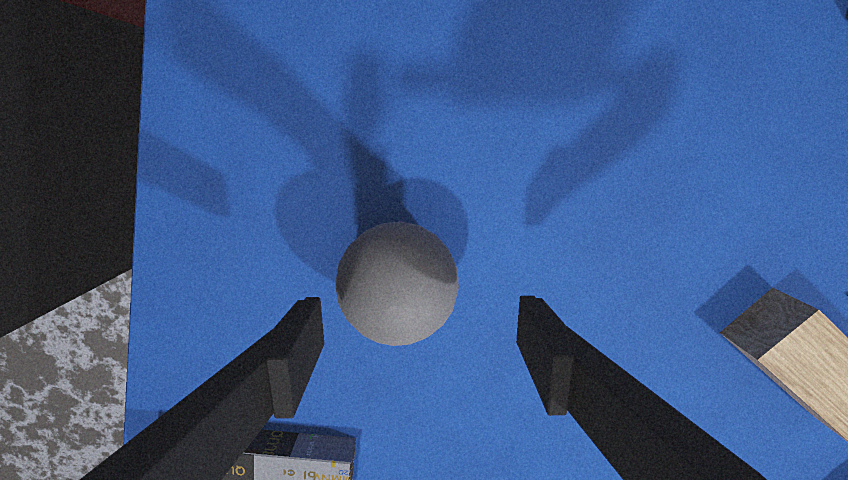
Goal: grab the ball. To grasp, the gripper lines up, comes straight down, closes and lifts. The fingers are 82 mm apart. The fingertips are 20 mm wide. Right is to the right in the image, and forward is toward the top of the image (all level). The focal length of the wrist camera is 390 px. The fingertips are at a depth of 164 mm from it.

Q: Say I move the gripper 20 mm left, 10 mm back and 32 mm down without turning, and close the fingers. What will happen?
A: It's held firmly, and lifts cleanly.

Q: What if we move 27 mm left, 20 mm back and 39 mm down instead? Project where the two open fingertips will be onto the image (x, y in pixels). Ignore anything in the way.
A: (292, 318) and (446, 317)

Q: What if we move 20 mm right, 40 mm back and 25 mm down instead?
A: (380, 366) and (539, 364)

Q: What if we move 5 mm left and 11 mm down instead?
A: (317, 309) and (500, 307)

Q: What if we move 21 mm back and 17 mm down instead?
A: (334, 341) and (505, 339)
